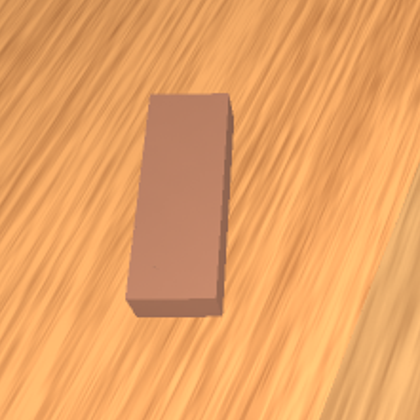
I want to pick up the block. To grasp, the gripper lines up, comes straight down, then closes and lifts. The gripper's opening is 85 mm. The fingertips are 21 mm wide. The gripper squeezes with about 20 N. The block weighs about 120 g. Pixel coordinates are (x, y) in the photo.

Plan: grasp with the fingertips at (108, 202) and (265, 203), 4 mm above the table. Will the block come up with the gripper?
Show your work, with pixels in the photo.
Way in: clear.
The fingers overlap it by 21 mm from their tips.
Width at the pads: 43 mm
Once gripped, the pads press on it head-on.
Weight: about 120 g
Center of mass: (184, 200), 3 mm horizontally from the middle of where it's gripped
The pads can hold that.
Answer: Yes
